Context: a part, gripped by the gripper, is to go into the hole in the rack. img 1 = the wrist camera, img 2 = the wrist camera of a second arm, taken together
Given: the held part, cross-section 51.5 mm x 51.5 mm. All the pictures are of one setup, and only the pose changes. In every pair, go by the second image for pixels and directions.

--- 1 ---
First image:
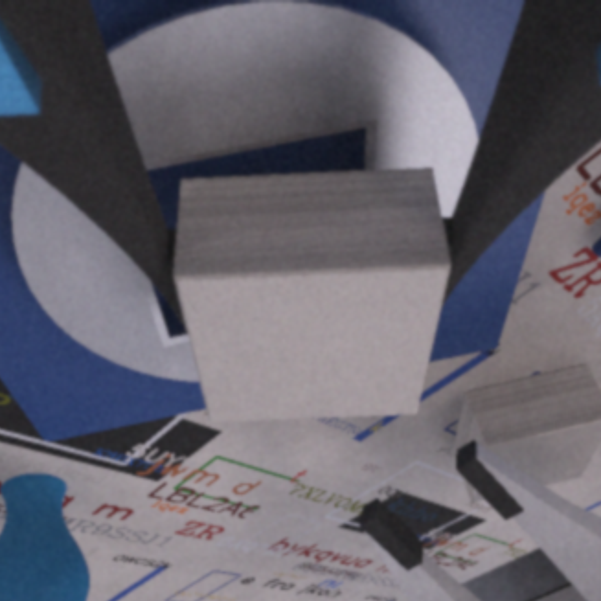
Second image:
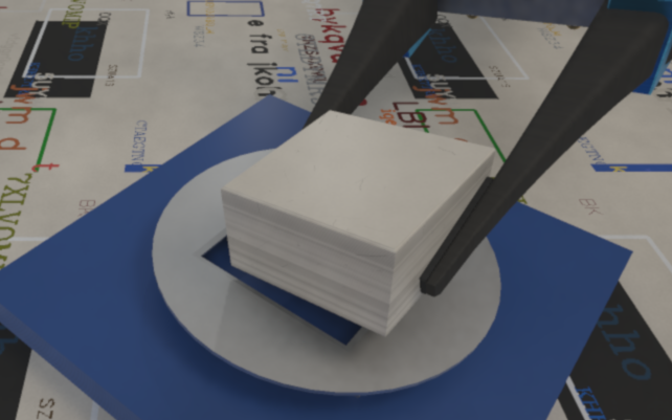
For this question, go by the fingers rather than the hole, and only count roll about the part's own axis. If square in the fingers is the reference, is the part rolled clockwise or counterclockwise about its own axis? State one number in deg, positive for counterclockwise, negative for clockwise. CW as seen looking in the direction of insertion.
0
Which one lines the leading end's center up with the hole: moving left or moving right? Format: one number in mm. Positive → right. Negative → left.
-10
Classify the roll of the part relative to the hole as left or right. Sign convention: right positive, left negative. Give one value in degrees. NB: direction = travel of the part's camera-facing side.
-2
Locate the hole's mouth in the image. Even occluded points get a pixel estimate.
(318, 248)

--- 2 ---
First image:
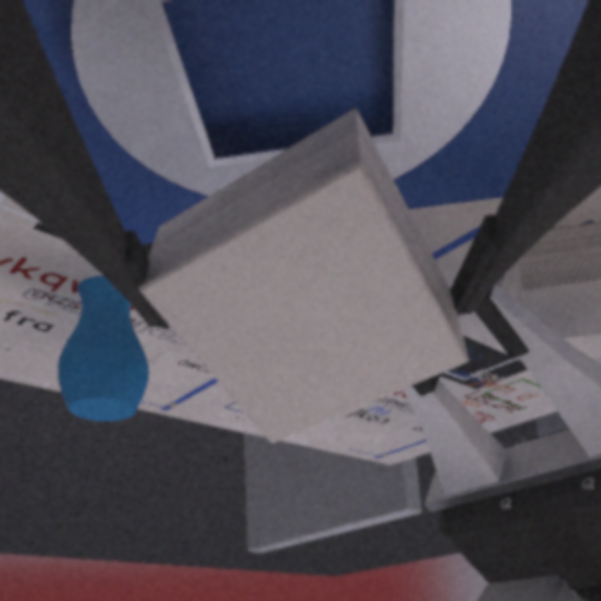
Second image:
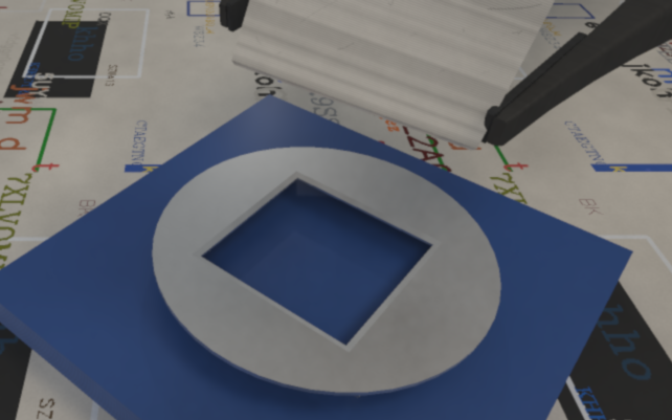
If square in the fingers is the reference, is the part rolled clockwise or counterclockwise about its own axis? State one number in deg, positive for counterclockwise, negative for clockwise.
29
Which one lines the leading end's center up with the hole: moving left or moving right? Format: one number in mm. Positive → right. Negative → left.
0
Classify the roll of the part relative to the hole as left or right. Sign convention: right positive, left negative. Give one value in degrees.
23
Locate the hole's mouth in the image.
(318, 248)

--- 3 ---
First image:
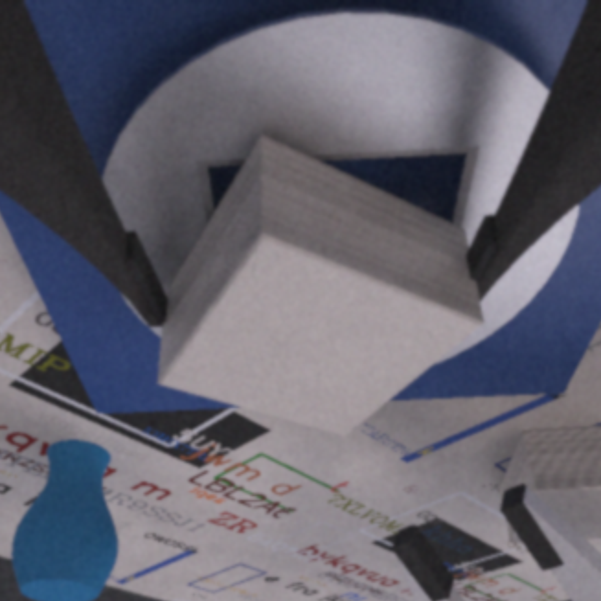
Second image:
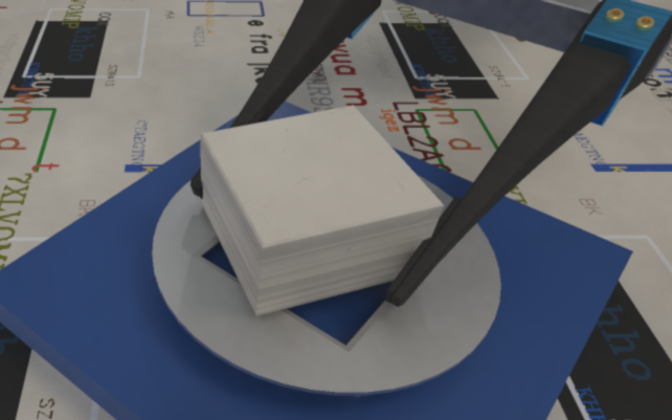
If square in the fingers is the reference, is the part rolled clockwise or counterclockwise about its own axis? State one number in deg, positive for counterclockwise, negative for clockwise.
-31
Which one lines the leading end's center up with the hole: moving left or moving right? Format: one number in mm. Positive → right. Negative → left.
6
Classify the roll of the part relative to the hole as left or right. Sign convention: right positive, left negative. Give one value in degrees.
-31
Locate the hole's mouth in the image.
(318, 248)
